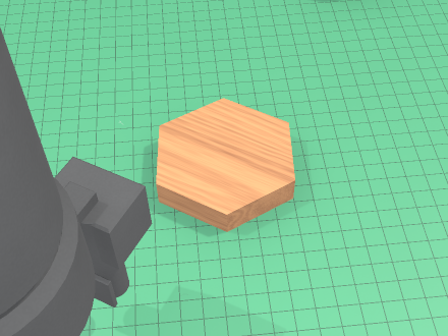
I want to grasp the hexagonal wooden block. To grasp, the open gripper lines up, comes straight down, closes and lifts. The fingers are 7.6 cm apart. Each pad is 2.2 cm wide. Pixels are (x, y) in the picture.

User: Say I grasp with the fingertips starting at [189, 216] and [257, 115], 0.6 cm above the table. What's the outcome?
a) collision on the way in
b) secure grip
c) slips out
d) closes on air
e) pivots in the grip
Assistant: b
